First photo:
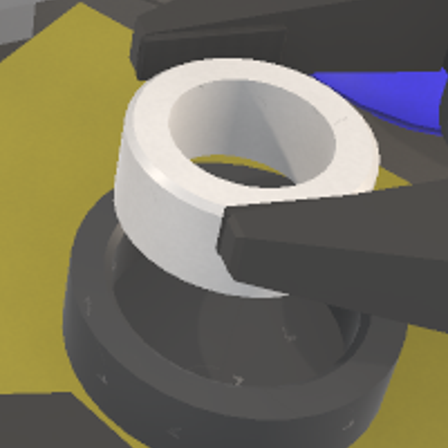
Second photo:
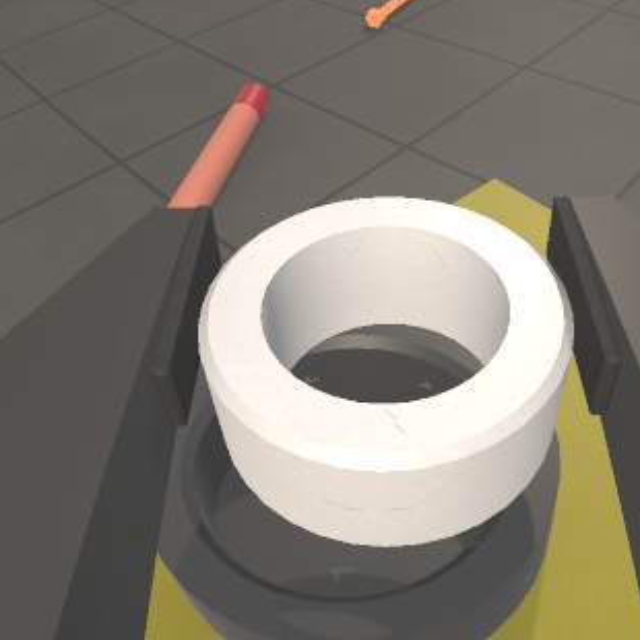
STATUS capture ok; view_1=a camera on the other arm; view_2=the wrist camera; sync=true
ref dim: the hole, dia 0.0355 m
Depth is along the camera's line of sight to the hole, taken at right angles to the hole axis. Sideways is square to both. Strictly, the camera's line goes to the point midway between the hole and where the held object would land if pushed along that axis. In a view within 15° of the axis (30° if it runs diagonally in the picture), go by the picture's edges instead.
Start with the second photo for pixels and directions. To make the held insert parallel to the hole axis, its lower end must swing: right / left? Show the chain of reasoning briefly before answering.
Lower end at (388, 401)
10 mm back along its center line: (386, 340)
If it were straight, that would be at (380, 338)
The difference has a component of 5.1 px right
At about 10.61 px/mm, that's 5.1 / 10.61 = 0.5 mm
Its tail end leans asin(0.5 / 10) = 3° that way, so its lower end points left
Final answer: Right
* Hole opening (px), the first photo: (235, 280)
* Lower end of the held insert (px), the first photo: (233, 208)
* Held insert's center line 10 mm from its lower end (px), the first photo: (245, 157)
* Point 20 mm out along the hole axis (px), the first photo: (259, 187)
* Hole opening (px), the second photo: (345, 453)
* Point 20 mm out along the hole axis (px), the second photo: (322, 339)
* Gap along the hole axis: 9.7 mm
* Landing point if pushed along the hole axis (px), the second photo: (394, 451)
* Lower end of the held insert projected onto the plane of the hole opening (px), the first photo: (223, 252)
